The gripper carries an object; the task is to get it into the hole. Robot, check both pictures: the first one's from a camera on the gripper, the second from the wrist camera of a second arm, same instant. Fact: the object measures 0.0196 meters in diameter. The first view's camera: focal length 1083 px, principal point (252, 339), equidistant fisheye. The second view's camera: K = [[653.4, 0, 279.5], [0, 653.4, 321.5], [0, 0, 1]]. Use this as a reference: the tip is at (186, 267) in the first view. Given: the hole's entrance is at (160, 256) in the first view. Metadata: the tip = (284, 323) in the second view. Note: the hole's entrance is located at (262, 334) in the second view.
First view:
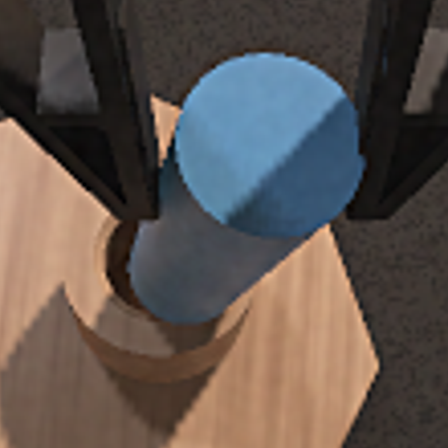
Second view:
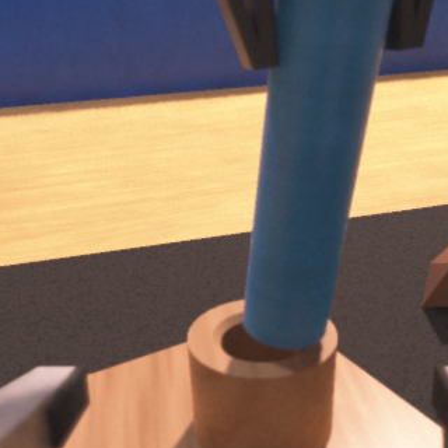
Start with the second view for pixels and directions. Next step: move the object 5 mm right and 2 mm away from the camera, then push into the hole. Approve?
Not yet. That move goes the wrong way. Tilt the object's tail end 7° left and 5° away from the camera, pivoting on its tip. Shift the object 5 mm left and 2 mm away from the camera. Then guide it straight in.
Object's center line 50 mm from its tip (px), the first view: (230, 203)
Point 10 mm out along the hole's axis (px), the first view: (160, 239)
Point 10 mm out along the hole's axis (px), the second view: (262, 297)
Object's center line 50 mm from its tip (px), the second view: (317, 107)
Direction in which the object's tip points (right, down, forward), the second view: [-0.12, 0.81, 0.58]
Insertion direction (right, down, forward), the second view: [-0.01, 0.86, 0.51]
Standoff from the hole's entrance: 4 mm
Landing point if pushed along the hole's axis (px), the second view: (284, 338)
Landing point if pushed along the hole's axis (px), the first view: (185, 274)
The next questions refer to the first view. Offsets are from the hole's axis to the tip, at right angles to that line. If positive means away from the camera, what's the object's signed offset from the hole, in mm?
-3 mm
